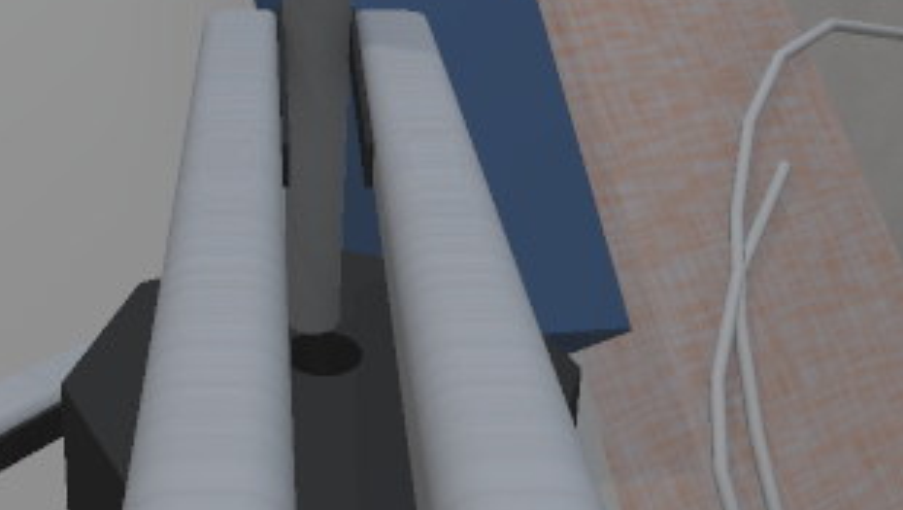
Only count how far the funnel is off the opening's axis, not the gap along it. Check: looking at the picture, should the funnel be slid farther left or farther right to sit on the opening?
Farther right
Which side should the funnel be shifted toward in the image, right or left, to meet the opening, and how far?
Right, 1 mm
